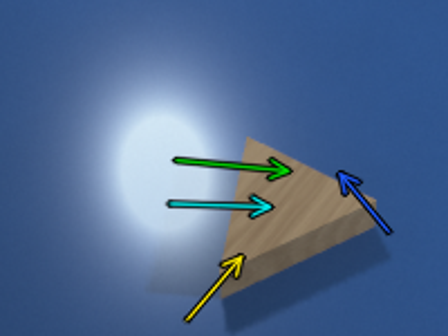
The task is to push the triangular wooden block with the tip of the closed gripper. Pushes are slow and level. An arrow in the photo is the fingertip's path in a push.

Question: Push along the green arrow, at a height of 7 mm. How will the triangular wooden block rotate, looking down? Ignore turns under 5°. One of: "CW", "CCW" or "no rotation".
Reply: CW
